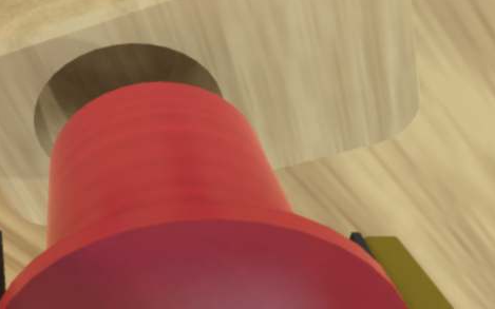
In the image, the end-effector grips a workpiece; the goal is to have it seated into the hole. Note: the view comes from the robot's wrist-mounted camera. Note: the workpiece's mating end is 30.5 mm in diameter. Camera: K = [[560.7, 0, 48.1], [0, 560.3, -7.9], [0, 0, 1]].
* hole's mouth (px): (128, 120)
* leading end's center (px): (154, 171)
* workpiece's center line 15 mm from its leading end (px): (171, 257)
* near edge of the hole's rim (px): (114, 45)
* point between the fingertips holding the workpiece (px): (168, 271)
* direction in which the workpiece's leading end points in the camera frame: [0.03, -0.40, 0.91]
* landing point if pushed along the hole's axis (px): (143, 115)

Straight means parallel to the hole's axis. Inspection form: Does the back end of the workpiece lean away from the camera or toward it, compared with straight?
The back end leans 6.5° toward the camera.

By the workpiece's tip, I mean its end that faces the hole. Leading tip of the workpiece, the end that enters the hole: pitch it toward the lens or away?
Toward the lens

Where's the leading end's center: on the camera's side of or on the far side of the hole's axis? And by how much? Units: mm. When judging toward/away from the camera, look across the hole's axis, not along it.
1 mm to the camera's side
